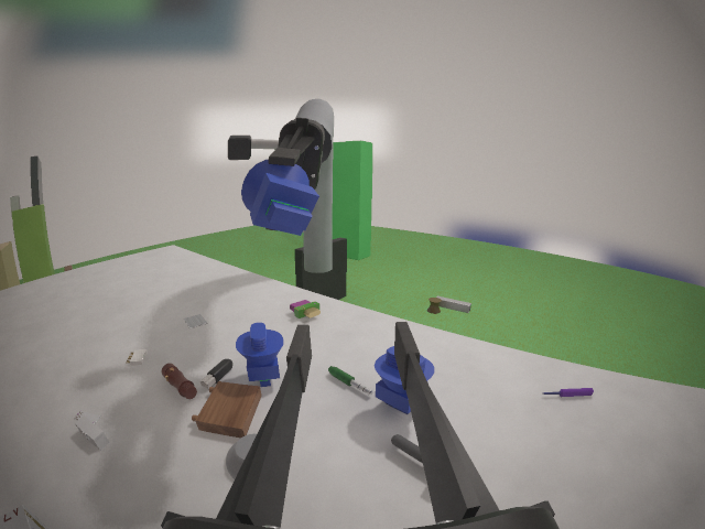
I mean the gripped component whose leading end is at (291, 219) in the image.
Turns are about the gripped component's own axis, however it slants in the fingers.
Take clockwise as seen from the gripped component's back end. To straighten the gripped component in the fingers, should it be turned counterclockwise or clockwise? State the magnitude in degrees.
Clockwise, 19°
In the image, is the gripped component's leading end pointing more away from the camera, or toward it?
Toward
